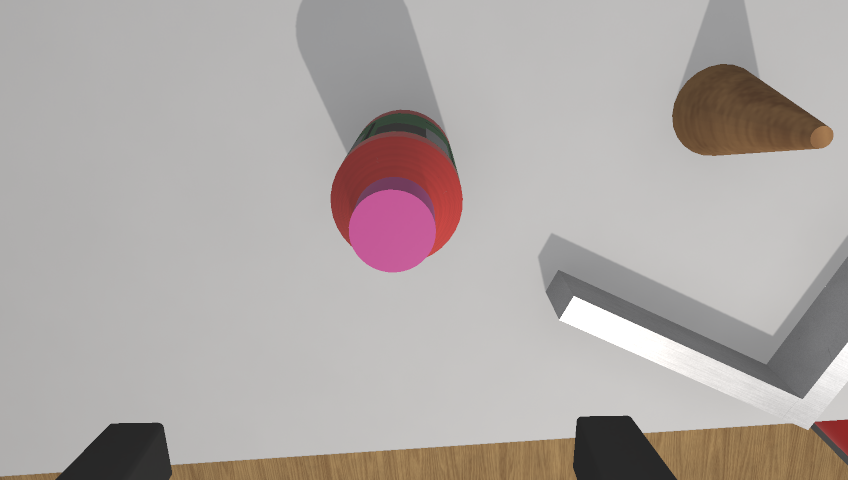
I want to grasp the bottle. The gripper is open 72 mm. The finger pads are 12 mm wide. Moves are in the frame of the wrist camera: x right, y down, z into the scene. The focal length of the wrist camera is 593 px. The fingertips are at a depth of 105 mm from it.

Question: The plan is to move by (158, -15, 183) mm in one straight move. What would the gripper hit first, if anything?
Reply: Nothing
